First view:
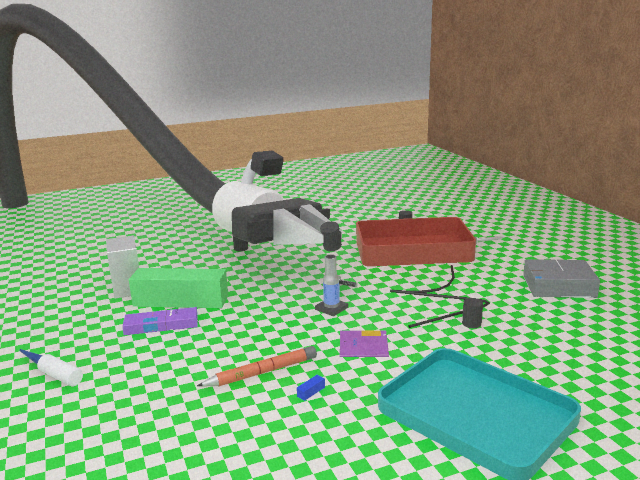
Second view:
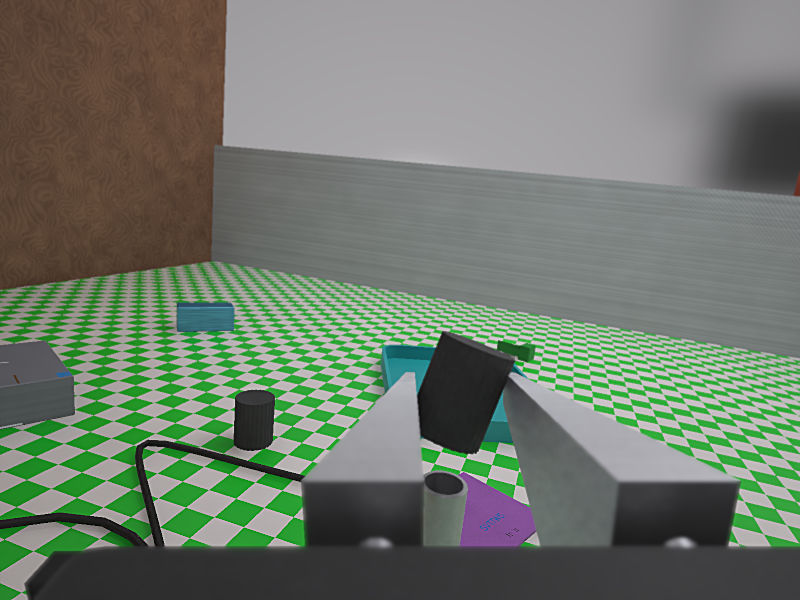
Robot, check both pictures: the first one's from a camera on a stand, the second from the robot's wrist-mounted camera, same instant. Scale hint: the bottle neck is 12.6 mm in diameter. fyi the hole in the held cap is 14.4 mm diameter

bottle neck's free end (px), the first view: (330, 256)
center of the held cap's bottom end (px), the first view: (332, 245)
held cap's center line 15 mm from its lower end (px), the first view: (330, 234)
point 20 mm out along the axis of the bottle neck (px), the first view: (330, 239)
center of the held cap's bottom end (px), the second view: (442, 435)
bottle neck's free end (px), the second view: (443, 483)
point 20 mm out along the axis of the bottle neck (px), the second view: (453, 411)
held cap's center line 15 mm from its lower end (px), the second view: (464, 381)
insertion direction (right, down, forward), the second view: [-0.11, 0.97, 0.21]
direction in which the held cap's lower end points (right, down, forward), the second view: [-0.36, 0.93, 0.06]
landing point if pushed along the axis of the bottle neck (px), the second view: (436, 479)
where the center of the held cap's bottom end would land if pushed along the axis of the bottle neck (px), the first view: (332, 256)
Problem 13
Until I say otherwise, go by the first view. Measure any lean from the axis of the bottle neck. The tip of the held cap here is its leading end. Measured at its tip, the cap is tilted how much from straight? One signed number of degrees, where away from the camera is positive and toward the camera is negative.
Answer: +16°
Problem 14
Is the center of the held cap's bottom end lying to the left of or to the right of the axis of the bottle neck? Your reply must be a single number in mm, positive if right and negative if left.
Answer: 2.4
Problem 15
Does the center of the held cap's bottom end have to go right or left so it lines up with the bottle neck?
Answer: left
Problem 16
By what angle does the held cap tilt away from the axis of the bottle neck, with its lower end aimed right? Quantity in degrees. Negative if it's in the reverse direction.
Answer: 6
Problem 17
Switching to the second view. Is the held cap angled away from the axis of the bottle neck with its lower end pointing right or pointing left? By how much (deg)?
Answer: 14° left
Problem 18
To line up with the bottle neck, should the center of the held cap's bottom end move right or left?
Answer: right
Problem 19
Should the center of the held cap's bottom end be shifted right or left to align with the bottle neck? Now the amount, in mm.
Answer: 2.0 mm right
